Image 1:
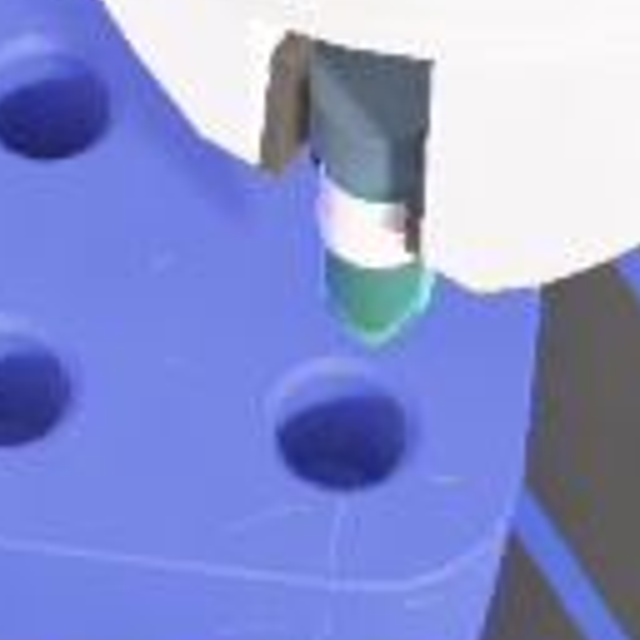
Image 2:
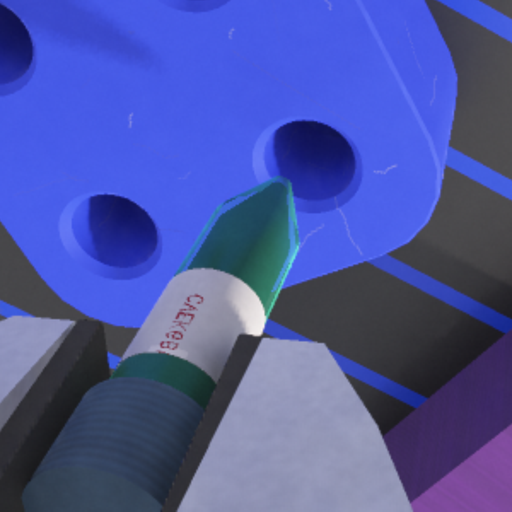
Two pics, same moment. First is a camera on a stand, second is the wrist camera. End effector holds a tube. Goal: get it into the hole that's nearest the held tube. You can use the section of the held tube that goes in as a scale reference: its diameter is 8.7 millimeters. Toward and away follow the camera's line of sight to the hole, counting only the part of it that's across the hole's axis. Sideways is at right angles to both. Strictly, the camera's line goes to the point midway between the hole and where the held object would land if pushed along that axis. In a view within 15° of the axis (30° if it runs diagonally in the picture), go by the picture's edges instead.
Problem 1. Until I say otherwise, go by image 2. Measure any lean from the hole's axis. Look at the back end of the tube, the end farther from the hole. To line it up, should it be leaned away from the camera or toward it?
Toward it
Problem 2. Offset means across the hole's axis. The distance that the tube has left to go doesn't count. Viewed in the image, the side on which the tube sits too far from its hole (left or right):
Left
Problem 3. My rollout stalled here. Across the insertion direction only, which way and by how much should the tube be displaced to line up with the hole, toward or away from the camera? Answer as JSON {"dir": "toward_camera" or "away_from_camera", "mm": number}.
{"dir": "away_from_camera", "mm": 3.0}
